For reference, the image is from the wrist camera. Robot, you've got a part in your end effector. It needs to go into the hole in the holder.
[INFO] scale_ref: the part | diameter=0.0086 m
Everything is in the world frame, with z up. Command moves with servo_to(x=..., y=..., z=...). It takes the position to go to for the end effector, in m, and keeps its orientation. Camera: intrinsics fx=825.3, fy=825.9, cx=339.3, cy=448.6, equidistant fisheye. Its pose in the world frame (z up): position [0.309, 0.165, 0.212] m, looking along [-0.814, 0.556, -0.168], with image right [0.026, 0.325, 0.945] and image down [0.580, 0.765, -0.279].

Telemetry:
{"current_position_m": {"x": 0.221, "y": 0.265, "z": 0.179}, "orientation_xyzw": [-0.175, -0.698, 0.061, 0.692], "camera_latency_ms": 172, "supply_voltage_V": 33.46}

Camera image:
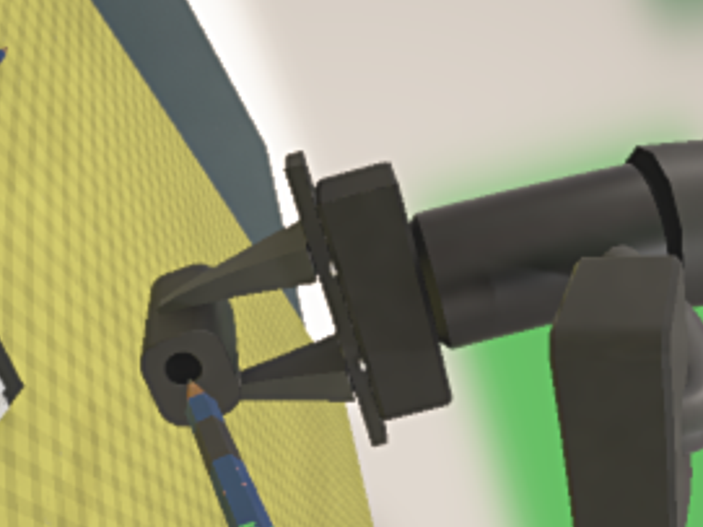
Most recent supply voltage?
33.46 V
